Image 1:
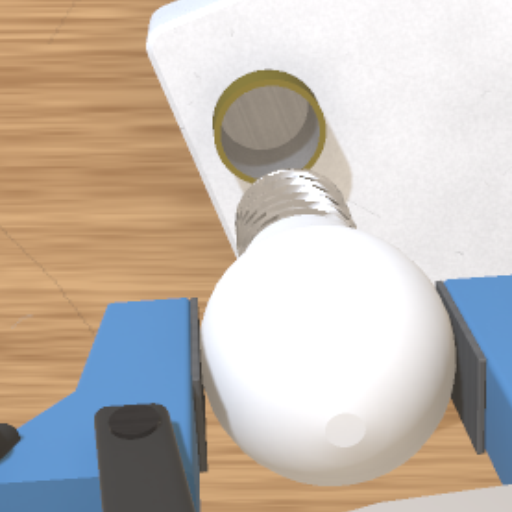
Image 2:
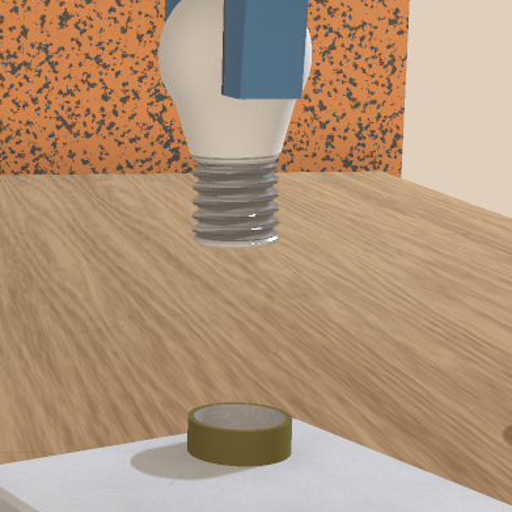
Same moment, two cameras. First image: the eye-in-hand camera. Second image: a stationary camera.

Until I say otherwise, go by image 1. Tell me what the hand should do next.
Move the grasped light bulb 0.0017 m towards the camera. Then slide it straight in.
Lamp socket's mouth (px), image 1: (270, 133)
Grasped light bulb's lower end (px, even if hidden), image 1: (290, 218)
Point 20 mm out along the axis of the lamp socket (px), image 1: (280, 172)
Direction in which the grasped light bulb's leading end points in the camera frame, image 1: [-0.01, -0.33, 0.94]
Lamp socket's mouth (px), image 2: (239, 416)
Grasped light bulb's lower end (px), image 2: (235, 241)
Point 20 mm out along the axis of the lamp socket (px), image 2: (242, 316)
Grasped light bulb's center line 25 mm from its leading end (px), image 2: (235, 109)
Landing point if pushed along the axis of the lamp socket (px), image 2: (231, 416)
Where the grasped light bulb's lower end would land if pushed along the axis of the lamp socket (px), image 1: (270, 143)
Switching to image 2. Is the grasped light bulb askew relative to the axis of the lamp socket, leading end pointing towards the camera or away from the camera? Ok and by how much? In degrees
Away, 0.6°
